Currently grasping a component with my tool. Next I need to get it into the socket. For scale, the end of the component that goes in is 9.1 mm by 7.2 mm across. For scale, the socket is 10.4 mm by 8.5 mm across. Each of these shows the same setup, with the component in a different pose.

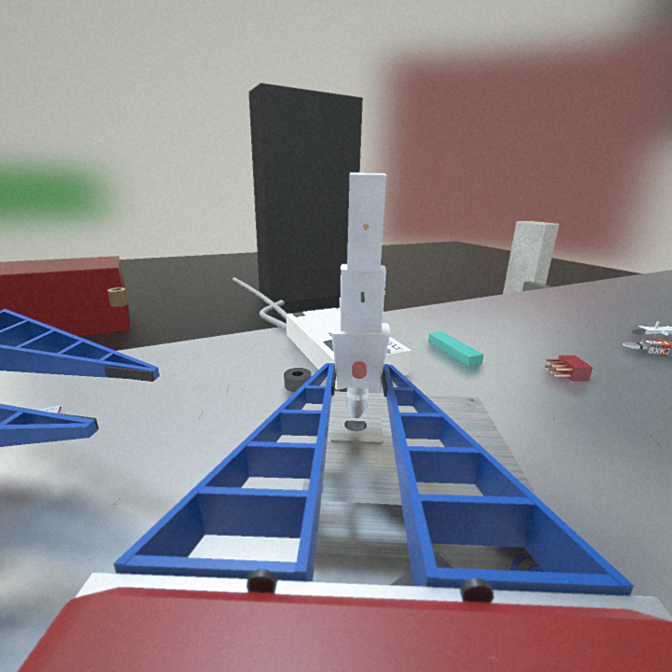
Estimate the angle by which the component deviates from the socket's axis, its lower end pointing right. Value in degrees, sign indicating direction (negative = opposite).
0.1
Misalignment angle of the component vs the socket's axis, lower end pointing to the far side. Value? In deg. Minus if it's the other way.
3.7
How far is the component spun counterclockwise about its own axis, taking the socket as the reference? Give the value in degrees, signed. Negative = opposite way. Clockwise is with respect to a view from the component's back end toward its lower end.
0.0
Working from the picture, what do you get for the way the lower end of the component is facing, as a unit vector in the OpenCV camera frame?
[-0.01, 0.91, 0.42]
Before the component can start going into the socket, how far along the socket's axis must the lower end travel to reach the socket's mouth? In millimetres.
5.6 mm

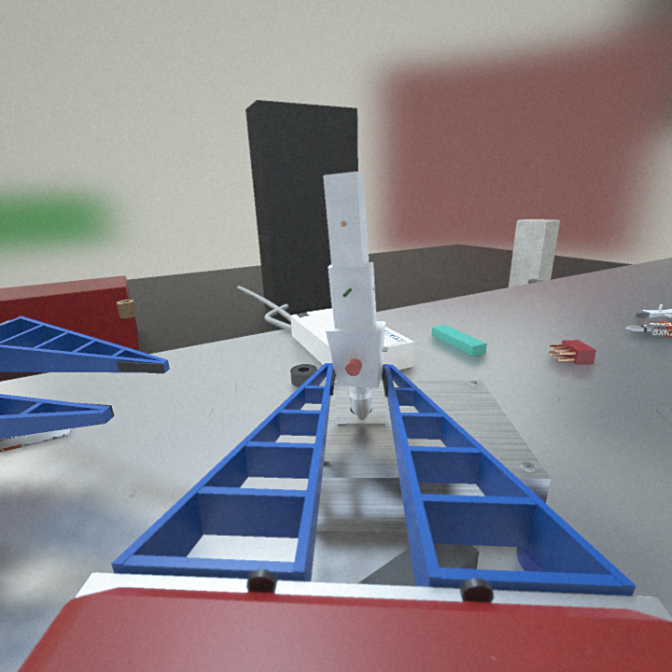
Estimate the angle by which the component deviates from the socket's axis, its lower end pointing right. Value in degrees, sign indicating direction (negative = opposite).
3.3
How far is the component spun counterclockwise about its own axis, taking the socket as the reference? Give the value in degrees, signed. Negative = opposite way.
-13.7
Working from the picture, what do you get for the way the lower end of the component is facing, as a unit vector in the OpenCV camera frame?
[0.09, 0.94, 0.34]
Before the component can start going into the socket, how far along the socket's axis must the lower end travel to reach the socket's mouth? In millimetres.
1.6 mm

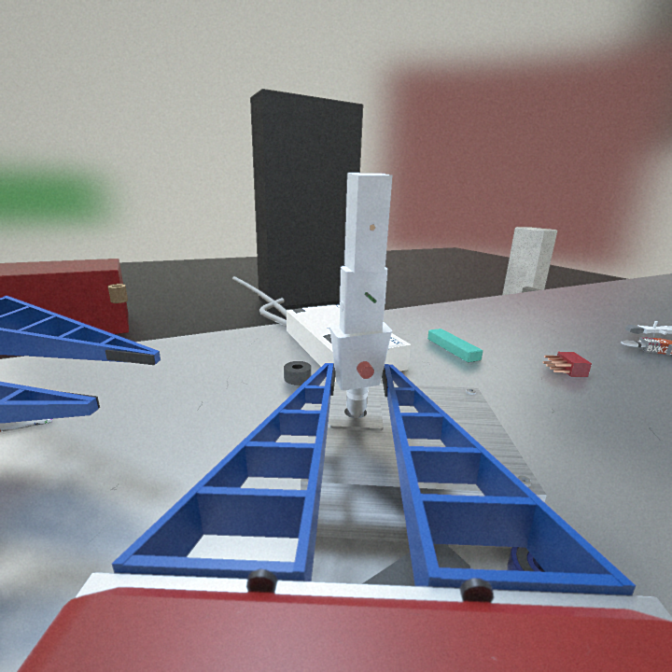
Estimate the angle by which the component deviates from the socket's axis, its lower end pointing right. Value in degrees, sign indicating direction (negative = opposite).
0.0
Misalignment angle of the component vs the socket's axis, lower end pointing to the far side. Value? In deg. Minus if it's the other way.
5.0
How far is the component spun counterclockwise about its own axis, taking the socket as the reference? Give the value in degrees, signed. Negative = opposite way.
19.8
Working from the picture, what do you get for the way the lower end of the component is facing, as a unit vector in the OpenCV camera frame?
[-0.02, 0.90, 0.43]
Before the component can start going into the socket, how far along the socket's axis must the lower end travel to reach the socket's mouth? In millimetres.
0.3 mm

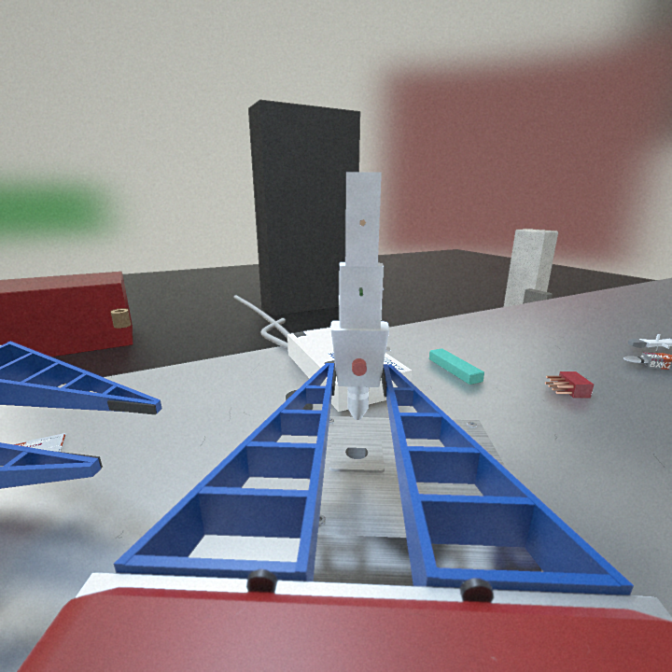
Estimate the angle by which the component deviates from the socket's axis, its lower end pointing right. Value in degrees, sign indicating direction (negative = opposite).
0.0
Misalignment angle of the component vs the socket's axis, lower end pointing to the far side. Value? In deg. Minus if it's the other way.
0.0
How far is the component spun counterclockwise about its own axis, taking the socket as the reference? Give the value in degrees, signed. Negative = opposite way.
0.0
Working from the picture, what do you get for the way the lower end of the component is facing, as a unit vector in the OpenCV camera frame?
[0.00, 0.94, 0.34]
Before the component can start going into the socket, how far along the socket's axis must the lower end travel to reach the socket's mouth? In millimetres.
18.3 mm
